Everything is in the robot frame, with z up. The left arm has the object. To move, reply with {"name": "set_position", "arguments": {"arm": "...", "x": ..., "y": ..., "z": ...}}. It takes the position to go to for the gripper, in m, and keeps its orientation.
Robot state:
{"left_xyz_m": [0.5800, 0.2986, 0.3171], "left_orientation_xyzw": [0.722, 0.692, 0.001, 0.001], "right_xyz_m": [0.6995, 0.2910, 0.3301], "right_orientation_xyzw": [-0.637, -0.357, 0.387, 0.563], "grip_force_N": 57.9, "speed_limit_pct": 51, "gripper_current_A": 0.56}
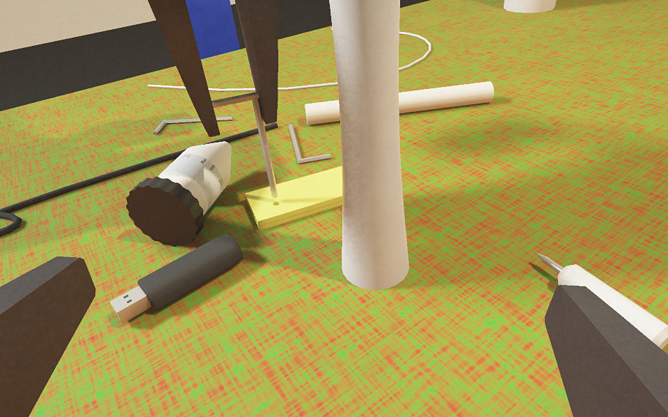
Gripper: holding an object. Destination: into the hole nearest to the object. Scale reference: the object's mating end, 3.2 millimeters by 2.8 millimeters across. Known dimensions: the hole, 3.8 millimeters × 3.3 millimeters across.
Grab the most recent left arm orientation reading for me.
[0.722, 0.692, 0.001, 0.001]
